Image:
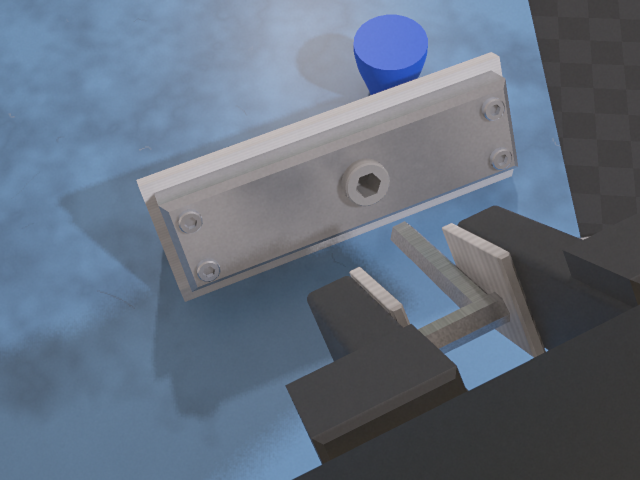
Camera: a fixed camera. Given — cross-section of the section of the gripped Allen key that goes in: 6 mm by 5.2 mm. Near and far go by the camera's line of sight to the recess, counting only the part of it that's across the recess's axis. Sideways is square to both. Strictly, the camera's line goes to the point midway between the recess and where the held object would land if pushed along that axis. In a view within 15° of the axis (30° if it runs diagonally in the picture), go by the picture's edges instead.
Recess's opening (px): (368, 185)
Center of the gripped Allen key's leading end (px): (401, 233)
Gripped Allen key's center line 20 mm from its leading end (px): (437, 266)
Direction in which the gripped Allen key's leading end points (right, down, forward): [-0.27, -0.34, 0.90]
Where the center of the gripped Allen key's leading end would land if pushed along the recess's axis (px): (370, 198)
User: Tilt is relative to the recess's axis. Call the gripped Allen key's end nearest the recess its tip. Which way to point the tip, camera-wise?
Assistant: Toward the camera.
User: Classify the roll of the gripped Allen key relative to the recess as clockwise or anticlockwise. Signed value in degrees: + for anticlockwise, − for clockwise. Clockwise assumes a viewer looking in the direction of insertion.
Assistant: 4
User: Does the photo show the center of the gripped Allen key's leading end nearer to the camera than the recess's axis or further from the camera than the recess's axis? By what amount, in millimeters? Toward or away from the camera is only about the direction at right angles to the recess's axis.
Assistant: 3 mm further
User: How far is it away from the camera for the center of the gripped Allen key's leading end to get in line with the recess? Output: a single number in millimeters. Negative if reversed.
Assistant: -3
